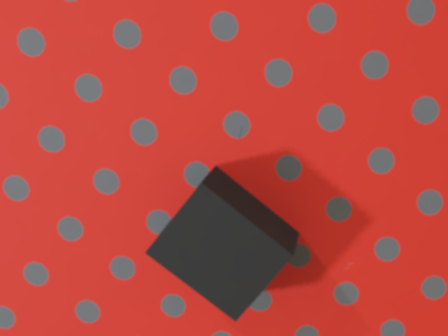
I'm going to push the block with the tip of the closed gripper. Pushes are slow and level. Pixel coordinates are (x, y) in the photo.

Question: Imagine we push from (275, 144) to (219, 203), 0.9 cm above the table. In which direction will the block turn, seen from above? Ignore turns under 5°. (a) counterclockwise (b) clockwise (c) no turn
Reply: a
